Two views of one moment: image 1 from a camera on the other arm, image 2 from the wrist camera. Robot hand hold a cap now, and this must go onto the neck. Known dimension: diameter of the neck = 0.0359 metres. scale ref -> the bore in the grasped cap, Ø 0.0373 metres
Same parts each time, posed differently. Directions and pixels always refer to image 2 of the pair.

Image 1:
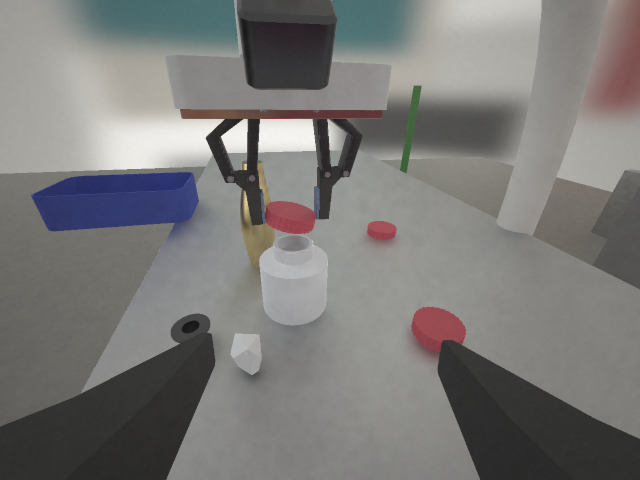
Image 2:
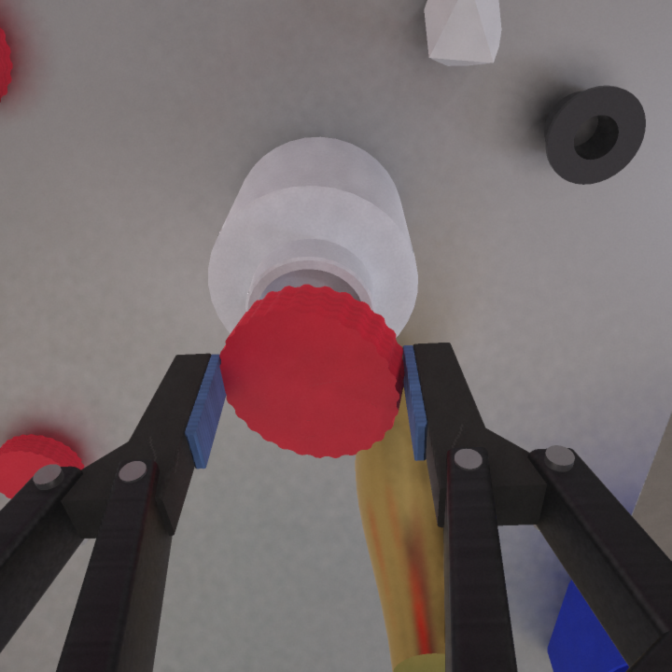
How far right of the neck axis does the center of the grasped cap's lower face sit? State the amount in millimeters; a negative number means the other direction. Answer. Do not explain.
3
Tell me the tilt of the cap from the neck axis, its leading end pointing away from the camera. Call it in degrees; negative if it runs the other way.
-1
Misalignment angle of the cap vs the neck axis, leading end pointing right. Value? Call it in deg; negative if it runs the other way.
13
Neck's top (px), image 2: (310, 317)
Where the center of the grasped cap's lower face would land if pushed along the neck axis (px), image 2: (321, 318)

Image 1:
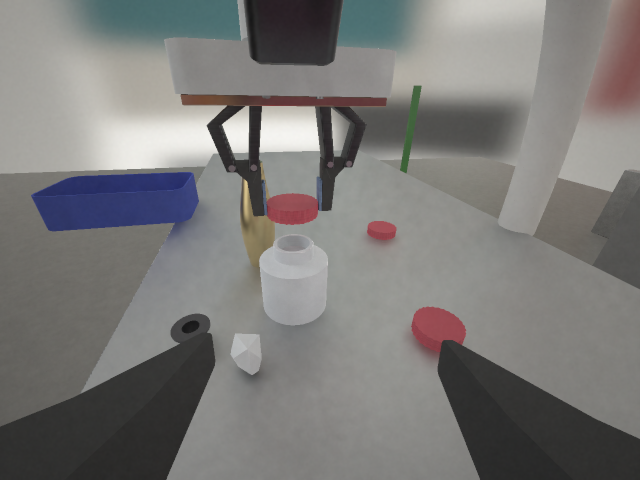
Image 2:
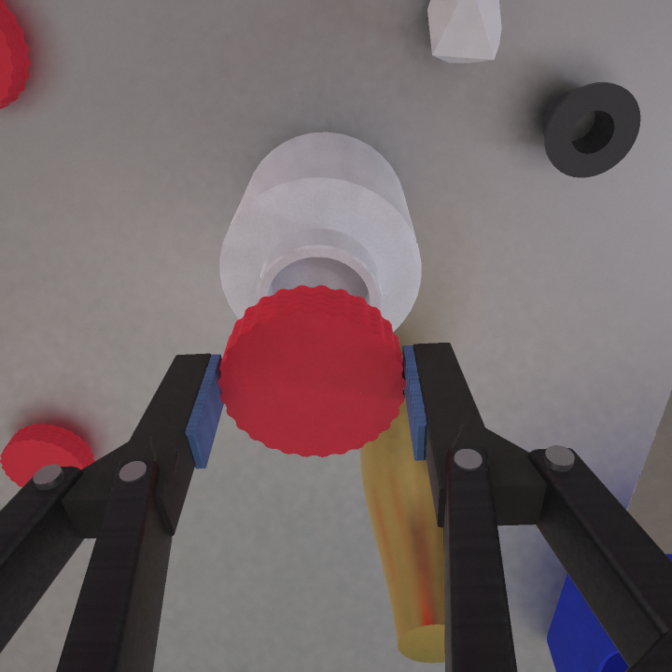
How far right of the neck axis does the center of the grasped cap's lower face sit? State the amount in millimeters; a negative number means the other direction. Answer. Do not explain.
0
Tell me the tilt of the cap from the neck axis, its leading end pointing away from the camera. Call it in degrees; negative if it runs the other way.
0
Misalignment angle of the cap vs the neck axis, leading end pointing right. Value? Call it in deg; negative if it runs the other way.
0
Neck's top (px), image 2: (318, 303)
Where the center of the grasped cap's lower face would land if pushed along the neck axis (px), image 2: (318, 303)

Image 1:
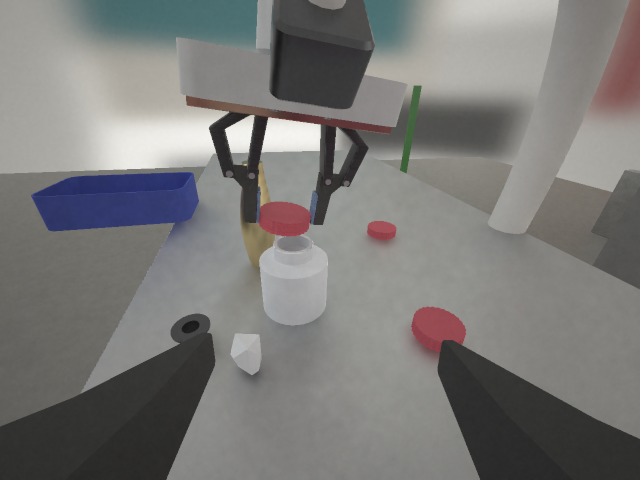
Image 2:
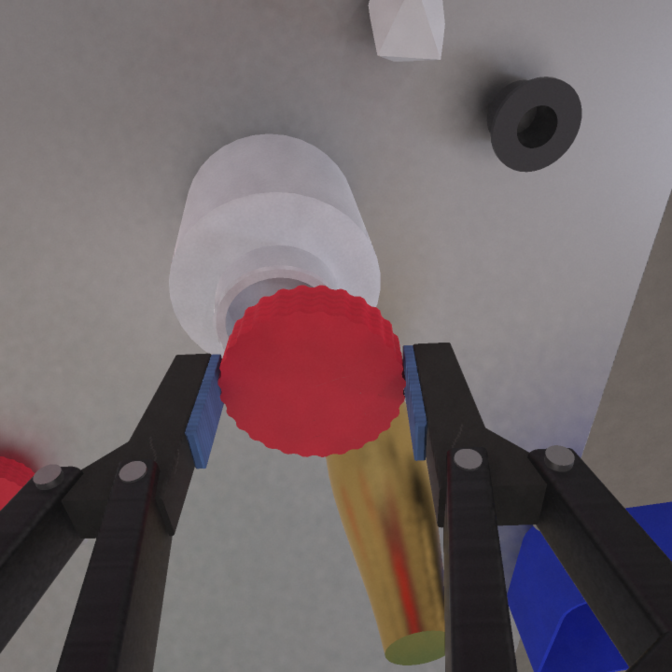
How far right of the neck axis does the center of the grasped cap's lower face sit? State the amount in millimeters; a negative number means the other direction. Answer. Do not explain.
8
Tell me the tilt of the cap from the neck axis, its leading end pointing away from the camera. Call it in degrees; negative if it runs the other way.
3
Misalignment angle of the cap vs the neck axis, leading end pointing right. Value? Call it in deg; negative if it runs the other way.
8
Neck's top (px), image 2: (279, 324)
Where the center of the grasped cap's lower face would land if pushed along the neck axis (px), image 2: (307, 314)
